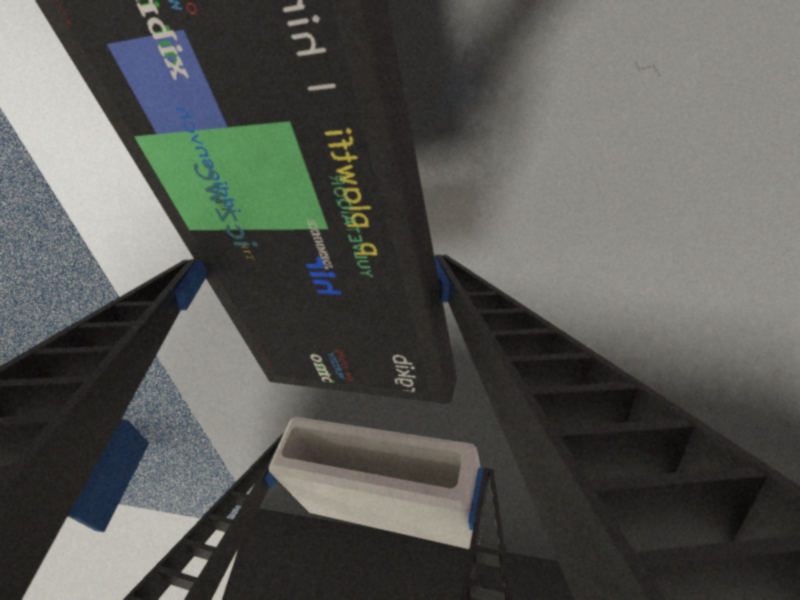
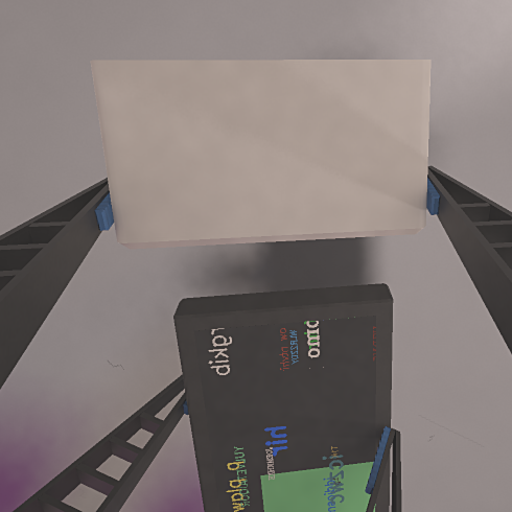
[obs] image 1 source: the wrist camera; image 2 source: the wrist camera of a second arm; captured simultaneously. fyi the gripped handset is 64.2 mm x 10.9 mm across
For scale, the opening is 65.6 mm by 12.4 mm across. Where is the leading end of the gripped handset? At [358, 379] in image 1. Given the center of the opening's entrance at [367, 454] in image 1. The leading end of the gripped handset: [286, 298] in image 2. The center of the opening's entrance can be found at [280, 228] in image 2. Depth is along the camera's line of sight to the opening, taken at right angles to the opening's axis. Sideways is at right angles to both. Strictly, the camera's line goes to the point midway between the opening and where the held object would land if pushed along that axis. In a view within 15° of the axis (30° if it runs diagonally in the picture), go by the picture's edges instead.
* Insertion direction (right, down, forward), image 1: [0.21, 0.68, 0.71]
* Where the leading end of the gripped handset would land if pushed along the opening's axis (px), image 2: [282, 214]
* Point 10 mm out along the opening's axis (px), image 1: [359, 441]
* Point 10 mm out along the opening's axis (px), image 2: [282, 264]
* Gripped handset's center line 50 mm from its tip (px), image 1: [309, 259]
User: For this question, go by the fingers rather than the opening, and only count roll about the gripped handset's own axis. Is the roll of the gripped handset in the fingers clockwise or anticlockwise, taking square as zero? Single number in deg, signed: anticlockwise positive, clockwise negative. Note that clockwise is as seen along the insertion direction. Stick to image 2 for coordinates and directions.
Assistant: -22.9
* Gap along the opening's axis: 26.7 mm
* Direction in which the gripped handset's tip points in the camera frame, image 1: [0.19, 0.73, 0.65]
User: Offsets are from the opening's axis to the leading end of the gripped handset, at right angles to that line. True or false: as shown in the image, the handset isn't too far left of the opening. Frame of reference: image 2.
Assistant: True
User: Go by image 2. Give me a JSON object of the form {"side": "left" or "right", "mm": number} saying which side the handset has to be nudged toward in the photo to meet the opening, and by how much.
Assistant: {"side": "left", "mm": 0.6}
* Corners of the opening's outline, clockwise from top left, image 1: [292, 425], [463, 453], [456, 489], [279, 456]
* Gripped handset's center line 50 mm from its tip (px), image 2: [295, 427]
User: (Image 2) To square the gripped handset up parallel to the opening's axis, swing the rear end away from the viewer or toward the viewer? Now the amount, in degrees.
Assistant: Toward, 4.4°
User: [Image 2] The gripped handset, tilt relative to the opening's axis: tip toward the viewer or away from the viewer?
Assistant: Toward
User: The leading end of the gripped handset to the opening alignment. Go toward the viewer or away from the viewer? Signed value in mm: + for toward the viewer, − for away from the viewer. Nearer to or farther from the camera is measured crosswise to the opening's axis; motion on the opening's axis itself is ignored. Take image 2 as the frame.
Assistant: 13.5
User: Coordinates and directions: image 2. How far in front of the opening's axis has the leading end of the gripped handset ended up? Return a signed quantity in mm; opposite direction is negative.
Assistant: -13.5
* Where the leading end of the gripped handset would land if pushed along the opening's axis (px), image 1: [378, 420]
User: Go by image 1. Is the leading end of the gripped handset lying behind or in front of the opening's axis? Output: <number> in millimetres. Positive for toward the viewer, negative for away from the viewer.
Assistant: -10.0
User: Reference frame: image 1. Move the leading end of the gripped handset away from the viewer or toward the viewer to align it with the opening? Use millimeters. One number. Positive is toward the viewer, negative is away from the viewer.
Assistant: 10.0
